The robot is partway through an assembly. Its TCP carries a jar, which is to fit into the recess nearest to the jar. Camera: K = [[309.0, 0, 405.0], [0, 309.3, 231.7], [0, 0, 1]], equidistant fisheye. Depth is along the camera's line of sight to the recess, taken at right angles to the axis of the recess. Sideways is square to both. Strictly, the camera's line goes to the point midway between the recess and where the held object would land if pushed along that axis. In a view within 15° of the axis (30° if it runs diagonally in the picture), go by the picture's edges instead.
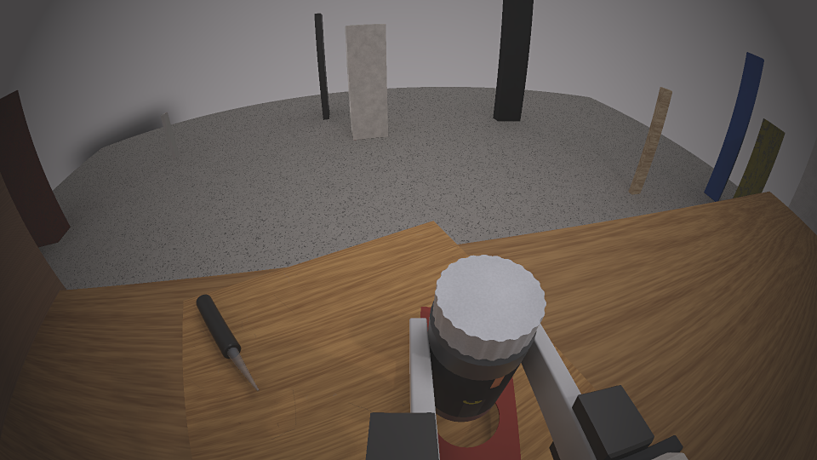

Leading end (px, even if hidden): [460, 388]
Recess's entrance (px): [466, 415]
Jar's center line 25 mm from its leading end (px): [467, 367]
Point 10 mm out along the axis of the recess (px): [469, 411]
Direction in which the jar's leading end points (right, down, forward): [0.00, 0.79, 0.62]
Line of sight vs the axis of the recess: 20°
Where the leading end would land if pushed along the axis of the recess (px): [450, 413]

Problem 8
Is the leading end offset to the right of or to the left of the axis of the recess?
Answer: Left

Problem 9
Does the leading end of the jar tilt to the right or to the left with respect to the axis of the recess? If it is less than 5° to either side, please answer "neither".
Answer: neither
